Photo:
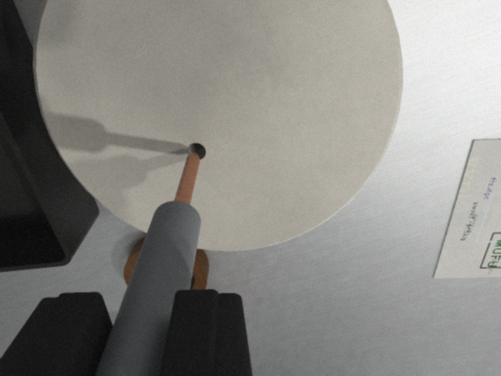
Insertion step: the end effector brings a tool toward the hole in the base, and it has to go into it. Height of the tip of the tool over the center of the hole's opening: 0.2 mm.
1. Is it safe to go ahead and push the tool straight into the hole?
Yes. It's lined up and straight, so guide it straight in.

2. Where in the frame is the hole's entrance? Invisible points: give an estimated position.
(196, 151)

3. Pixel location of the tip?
(195, 151)

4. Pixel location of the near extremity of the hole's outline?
(198, 143)

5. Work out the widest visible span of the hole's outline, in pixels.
19

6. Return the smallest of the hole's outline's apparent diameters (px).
17

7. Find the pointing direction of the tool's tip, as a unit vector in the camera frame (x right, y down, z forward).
[-0.01, -0.52, 0.85]

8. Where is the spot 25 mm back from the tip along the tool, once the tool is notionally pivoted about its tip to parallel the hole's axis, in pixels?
(184, 187)

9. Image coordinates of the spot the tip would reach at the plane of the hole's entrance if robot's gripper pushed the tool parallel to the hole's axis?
(195, 151)

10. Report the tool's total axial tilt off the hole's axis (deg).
1.2
